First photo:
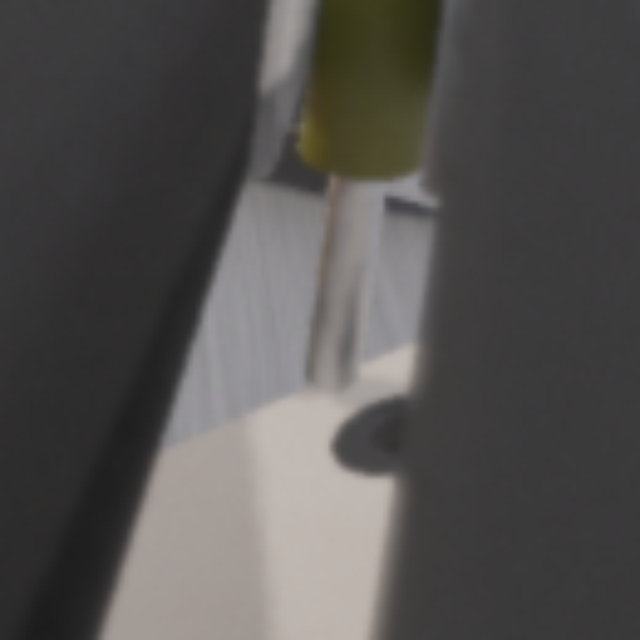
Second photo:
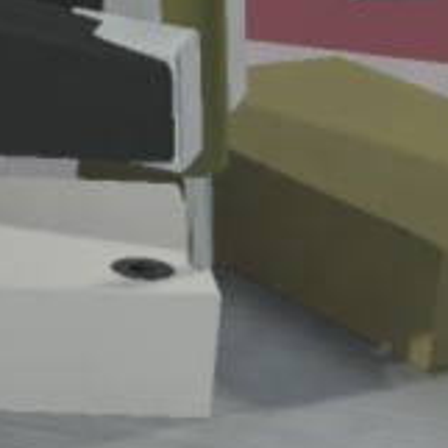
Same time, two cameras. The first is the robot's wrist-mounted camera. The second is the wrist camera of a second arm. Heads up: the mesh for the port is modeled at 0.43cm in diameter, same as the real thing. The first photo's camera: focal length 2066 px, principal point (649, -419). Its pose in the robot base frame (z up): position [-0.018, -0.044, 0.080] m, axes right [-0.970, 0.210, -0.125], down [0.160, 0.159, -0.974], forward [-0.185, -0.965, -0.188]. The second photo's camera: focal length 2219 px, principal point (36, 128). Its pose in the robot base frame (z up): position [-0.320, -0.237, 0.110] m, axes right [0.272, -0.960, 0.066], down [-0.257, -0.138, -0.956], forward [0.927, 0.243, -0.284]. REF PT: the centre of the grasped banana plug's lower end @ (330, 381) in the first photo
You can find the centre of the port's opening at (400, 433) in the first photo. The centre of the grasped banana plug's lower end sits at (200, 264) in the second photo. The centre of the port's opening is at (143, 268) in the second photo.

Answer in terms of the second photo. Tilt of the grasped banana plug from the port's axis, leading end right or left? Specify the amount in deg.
Right, 6 deg
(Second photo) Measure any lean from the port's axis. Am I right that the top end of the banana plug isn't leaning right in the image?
Yes
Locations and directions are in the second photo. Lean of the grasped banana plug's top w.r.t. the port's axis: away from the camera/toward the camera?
Toward
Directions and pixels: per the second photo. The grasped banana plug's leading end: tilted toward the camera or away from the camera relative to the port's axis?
Away
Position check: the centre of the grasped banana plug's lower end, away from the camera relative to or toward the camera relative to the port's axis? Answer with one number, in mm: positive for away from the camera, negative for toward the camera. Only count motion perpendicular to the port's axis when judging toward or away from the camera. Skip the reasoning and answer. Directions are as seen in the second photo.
2.8
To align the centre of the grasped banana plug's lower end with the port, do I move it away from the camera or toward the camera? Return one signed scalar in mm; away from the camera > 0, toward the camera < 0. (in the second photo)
-2.8
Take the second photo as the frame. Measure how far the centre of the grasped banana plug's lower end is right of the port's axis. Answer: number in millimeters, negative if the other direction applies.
8.4
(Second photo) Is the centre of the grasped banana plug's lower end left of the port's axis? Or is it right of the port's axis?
Right
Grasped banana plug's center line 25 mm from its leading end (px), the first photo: (375, 58)
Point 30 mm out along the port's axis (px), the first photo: (333, 26)
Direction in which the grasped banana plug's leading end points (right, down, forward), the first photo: [-0.16, 0.97, 0.18]
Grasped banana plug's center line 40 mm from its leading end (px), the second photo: (193, 27)
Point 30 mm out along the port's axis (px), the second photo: (159, 72)
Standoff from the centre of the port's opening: 0.5 mm
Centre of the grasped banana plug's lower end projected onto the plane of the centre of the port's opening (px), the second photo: (200, 267)
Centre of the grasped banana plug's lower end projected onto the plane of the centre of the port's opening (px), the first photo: (331, 388)
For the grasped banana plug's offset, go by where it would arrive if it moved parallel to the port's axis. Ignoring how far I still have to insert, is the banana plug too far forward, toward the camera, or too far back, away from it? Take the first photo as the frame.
It's too far back.
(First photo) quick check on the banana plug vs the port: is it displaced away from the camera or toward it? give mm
away from the camera, 7.8 mm
